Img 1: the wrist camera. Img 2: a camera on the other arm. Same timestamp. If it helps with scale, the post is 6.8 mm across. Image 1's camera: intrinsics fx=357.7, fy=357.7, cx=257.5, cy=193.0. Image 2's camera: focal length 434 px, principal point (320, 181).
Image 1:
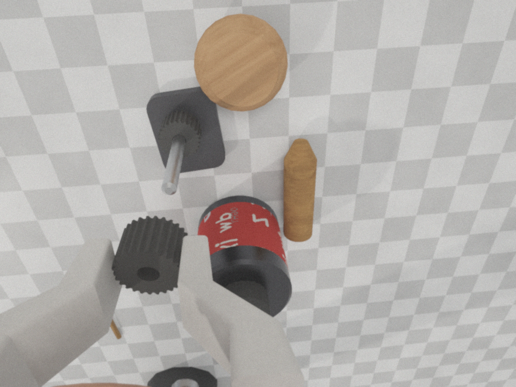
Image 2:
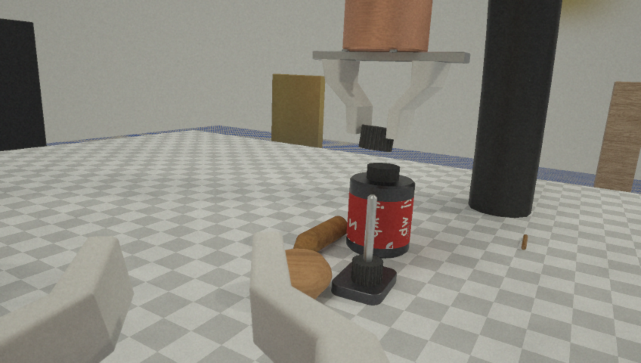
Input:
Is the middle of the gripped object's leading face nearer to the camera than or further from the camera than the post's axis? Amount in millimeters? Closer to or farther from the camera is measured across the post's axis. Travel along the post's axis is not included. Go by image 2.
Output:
1.6 mm nearer
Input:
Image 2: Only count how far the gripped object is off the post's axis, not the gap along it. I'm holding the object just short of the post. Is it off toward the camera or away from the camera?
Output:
It's off toward the camera.
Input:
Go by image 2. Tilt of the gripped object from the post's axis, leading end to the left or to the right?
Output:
left
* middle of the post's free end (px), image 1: (168, 190)
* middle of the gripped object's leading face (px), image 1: (156, 238)
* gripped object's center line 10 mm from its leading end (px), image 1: (151, 260)
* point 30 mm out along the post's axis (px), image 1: (159, 236)
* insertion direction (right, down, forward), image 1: [-0.09, -0.56, 0.82]
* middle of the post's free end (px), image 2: (372, 195)
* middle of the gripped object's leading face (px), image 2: (375, 149)
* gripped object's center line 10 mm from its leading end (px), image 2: (377, 134)
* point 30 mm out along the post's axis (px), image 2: (375, 153)
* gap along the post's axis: 33.6 mm
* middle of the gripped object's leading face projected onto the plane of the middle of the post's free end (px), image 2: (371, 195)
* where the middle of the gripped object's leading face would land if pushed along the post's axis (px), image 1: (167, 187)
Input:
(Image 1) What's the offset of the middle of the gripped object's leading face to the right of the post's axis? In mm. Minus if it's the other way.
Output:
-0.6
